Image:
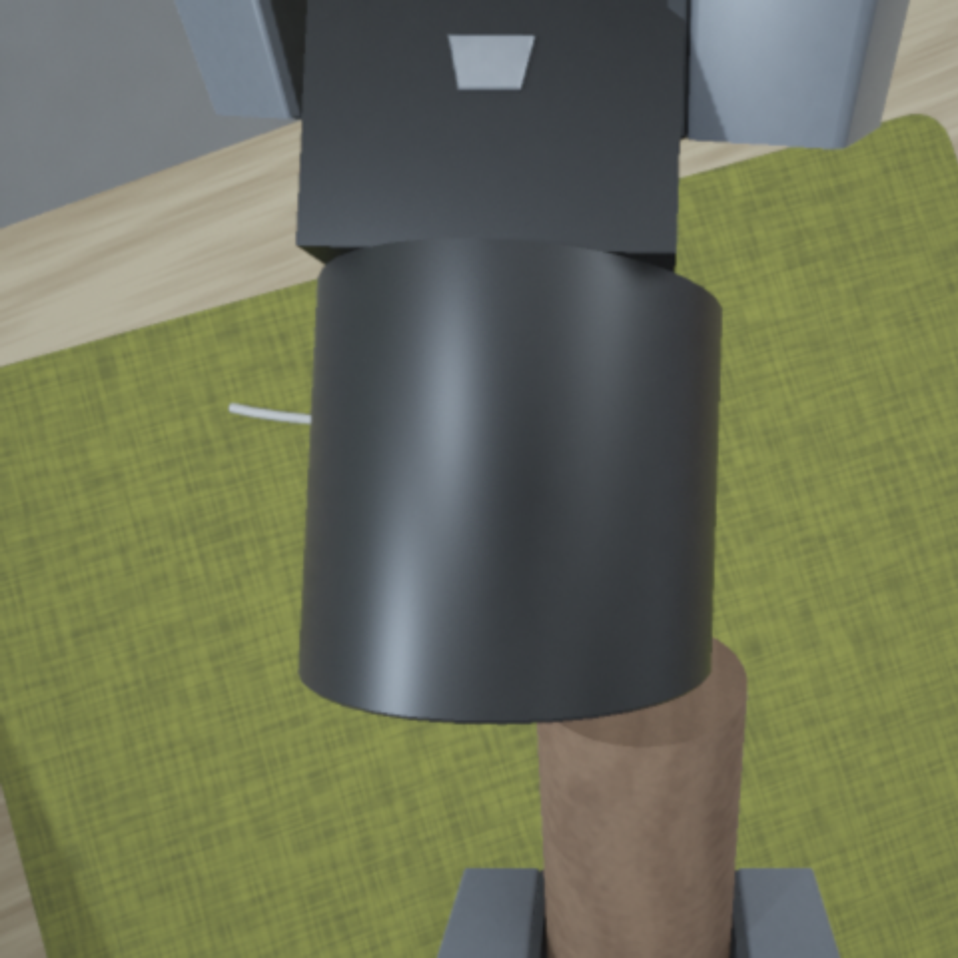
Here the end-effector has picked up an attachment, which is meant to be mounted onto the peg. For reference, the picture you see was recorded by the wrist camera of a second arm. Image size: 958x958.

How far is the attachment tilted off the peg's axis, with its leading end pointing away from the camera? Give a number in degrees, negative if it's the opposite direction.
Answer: -20

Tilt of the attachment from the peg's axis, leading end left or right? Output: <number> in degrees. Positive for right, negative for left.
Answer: -3

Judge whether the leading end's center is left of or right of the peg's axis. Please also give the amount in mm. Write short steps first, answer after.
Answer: Leading end at (516, 660), peg at (641, 673)
Gap along the axis ≈ 12.3 mm
Pushed straight on, it lands at (524, 803)
Its miss has a component of 117.1 px left
Scale that way ≈ 11.74 px/mm
Offset = 117.1 / 11.74 = 10.0 mm
Answer: Left, 10.0 mm

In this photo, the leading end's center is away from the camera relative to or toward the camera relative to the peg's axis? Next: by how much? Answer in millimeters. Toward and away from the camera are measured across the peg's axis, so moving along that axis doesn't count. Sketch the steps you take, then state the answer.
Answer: Leading end at (516, 660), peg at (641, 673)
Gap along the axis ≈ 12.3 mm
Pushed straight on, it lands at (524, 803)
Its miss has a component of 122.3 px toward the camera
Scale that way ≈ 7.86 px/mm
Offset = 122.3 / 7.86 = 15.6 mm
Answer: Toward, 15.6 mm

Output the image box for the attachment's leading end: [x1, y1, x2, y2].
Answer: [299, 623, 710, 727]

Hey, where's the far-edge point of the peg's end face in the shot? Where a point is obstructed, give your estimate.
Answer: (633, 619)

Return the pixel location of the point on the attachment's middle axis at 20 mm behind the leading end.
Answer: (527, 368)

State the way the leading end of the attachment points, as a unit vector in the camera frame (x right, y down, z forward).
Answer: [-0.04, 1.00, -0.03]

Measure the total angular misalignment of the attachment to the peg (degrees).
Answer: 20°
